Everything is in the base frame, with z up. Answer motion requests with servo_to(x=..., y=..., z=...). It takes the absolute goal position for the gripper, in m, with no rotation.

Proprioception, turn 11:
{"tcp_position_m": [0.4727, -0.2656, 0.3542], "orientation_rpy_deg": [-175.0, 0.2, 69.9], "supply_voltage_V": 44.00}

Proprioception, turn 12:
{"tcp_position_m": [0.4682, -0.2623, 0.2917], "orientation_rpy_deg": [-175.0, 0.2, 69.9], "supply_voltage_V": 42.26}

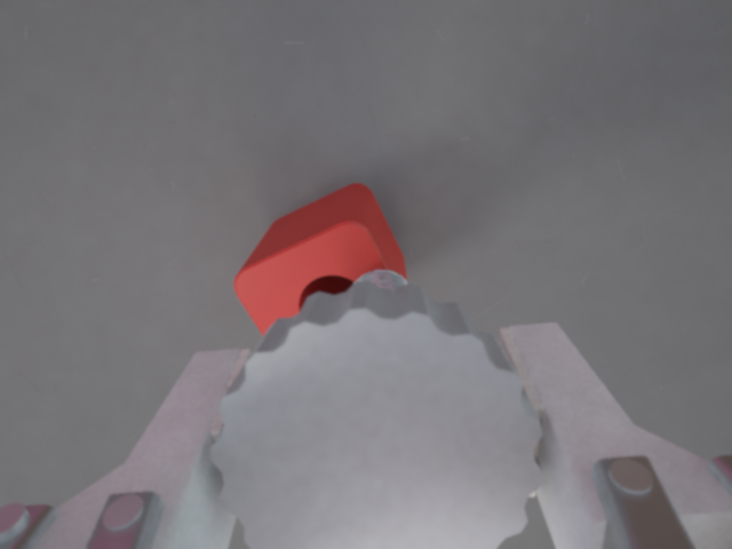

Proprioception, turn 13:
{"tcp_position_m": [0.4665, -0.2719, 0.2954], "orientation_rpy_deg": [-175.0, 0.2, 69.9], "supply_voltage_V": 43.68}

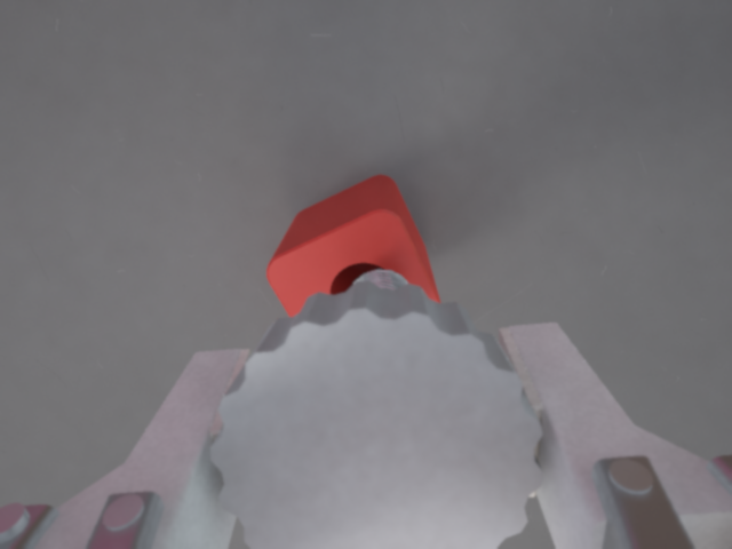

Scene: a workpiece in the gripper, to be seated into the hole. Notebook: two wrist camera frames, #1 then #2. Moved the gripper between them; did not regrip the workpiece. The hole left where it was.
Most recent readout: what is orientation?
[-175.0, 0.2, 69.9]
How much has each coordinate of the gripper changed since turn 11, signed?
[-0.0062, -0.0063, -0.0588]
